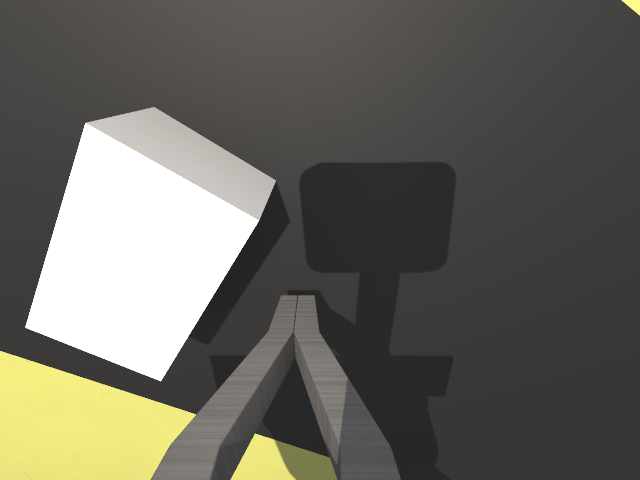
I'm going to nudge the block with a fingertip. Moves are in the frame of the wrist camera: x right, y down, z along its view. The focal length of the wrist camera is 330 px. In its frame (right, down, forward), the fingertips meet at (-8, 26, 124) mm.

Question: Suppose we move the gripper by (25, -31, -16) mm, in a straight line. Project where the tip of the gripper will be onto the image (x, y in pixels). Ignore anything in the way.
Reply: (371, 224)

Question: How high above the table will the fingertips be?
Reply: 11 mm

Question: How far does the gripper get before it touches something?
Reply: All the way

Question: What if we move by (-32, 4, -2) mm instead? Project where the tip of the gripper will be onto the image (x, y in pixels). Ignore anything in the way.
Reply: (210, 321)
